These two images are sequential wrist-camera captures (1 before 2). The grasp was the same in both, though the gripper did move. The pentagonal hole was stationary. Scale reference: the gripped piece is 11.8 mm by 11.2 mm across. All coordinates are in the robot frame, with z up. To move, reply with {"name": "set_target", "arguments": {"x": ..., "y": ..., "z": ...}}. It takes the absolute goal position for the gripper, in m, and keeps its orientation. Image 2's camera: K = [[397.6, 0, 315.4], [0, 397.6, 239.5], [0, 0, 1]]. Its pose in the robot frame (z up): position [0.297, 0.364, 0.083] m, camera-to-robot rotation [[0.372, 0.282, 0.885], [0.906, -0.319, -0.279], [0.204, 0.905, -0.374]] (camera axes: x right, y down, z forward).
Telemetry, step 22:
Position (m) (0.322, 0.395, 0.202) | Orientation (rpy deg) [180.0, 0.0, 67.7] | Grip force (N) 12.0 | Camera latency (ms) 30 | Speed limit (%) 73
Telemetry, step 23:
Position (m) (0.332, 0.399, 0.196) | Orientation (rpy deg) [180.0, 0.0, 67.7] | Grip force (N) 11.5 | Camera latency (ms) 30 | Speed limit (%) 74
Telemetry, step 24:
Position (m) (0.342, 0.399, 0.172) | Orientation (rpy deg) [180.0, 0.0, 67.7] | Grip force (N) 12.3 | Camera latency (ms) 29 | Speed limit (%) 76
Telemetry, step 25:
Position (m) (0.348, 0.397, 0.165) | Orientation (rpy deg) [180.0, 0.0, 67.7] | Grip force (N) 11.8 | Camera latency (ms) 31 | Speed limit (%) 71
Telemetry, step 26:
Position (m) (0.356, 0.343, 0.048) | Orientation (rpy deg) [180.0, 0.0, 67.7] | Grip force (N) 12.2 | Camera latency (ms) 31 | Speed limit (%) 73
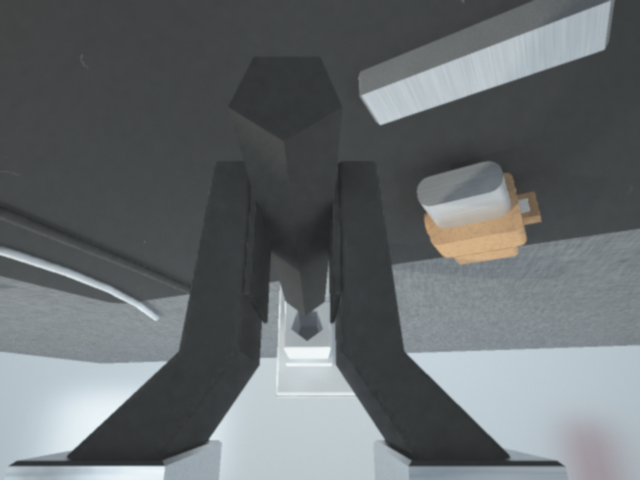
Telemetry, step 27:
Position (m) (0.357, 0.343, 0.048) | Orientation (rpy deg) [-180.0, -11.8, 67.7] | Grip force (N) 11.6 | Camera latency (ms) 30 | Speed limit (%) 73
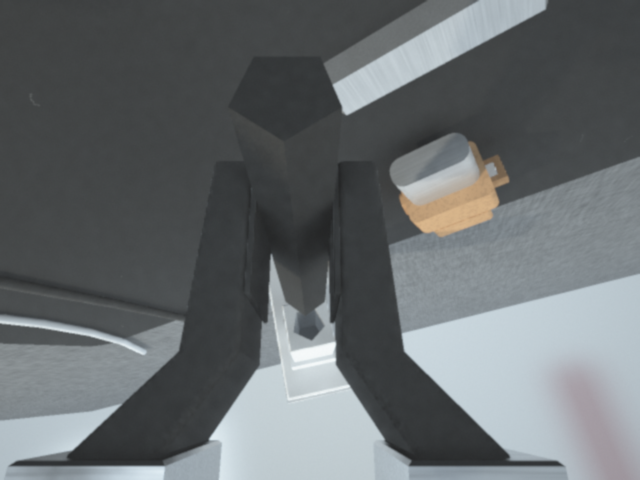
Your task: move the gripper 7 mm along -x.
{"name": "set_target", "arguments": {"x": 0.350, "y": 0.343, "z": 0.048}}
